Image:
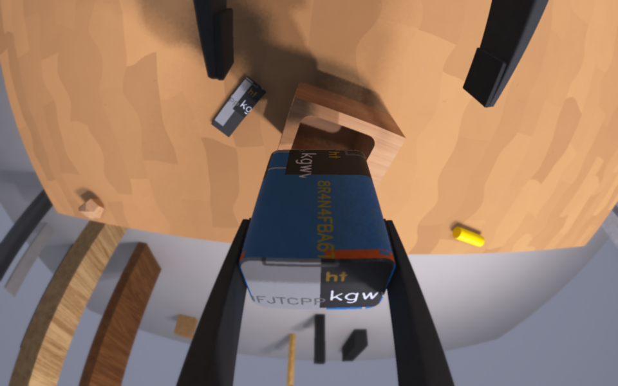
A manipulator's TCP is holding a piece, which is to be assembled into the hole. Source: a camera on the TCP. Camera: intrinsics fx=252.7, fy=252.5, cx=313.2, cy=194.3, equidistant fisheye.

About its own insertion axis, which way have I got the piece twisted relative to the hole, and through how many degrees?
Counterclockwise, through 20 degrees.

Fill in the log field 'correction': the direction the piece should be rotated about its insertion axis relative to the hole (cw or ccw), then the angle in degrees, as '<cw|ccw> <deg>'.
cw 20

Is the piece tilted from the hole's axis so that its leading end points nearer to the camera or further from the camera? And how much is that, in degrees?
further, 1°

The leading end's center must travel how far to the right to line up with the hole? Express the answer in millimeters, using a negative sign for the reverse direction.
10.4

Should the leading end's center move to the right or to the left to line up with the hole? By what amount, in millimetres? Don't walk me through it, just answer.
right, 10.4 mm

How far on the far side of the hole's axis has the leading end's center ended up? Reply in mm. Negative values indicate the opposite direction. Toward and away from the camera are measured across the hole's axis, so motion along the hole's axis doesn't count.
-4.5
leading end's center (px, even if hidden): (317, 176)
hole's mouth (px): (332, 148)
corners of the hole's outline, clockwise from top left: (303, 112), (378, 139), (356, 179), (287, 158)
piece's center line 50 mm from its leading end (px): (317, 240)
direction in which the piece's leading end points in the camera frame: [0.02, -0.61, 0.79]
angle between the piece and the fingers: 2°
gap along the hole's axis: 41.1 mm
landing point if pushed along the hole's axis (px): (317, 143)
